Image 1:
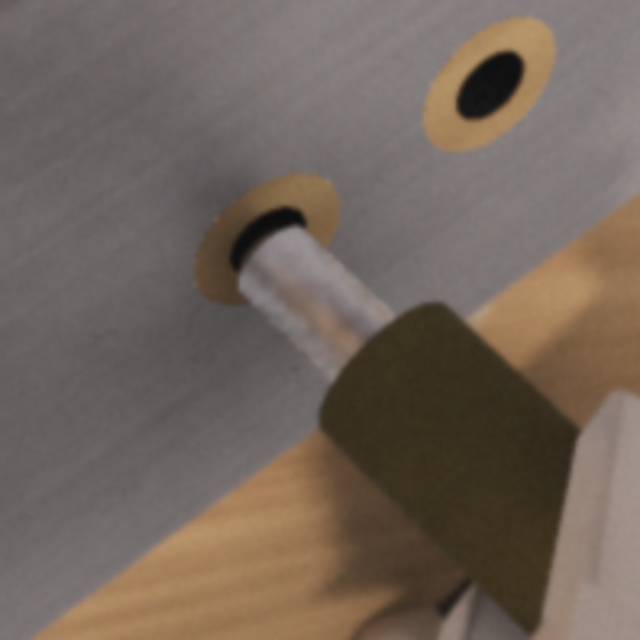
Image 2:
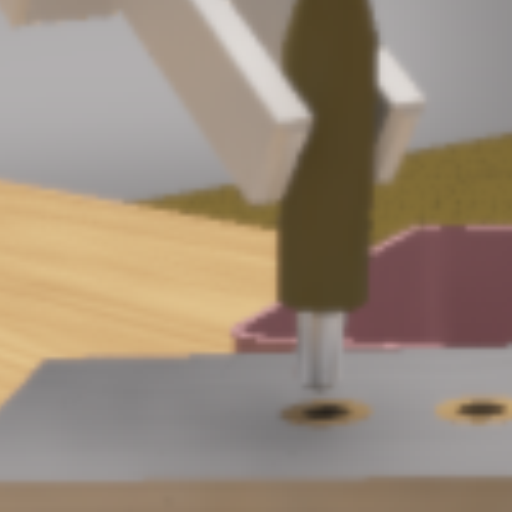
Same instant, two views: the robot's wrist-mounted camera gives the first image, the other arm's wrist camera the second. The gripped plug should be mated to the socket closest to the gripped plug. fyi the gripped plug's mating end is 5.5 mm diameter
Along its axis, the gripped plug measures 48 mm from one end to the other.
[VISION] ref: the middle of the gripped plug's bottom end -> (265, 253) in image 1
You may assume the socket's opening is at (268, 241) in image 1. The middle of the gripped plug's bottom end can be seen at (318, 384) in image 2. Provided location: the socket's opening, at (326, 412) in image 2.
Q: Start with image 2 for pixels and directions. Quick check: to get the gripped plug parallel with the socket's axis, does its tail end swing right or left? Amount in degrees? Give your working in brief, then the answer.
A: Tip at (318, 384)
30 mm back along its center line: (327, 138)
If it were straight, that would be at (304, 131)
The difference has a component of 23.0 px right
At about 8.88 px/mm, that's 23.0 / 8.88 = 2.6 mm
Its tail end leans asin(2.6 / 30) = 5° that way, so its tip points left
=> 5° left
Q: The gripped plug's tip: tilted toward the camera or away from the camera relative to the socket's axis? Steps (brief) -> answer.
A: If it were straight, the gripped plug would be seen about 74° from end-on
It's seen about 66° from end-on
Its tail end leans 74 - 66 = 8° toward the camera, so its tip points away from the camera
=> away
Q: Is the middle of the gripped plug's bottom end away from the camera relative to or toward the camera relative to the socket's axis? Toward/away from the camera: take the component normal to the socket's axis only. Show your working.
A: Image 2: tip at (318, 384), socket at (326, 412)
Image 1: tip at (265, 253), socket at (268, 241)
Let g be the gap along the axis, d the offset away from image 2's camera, and s the offset to the right in image 2
s ≈ -0.7 mm
In image 2 it looks 3.4 mm out along the axis: 0.96 g + 0.29 d = 3.4
In image 1 it looks 0.5 mm out along the axis: 0.82 g - 0.58 d + 0.01 s = 0.5
Solving: g = 2.7 mm, d = 2.9 mm
=> away
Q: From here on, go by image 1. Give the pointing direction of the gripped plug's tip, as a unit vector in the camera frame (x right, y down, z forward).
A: [-0.71, -0.66, 0.25]
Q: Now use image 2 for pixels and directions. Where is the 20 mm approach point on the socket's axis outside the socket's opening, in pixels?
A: (317, 244)
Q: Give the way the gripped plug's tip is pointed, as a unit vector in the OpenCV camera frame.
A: [-0.01, 0.93, 0.37]
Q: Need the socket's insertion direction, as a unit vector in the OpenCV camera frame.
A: [0.07, 0.97, 0.23]
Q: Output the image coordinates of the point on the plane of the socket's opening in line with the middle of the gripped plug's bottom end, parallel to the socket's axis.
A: (319, 405)
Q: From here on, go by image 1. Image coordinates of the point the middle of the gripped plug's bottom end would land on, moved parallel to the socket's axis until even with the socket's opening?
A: (241, 226)
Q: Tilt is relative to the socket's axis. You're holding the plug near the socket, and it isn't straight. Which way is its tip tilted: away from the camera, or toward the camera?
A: toward
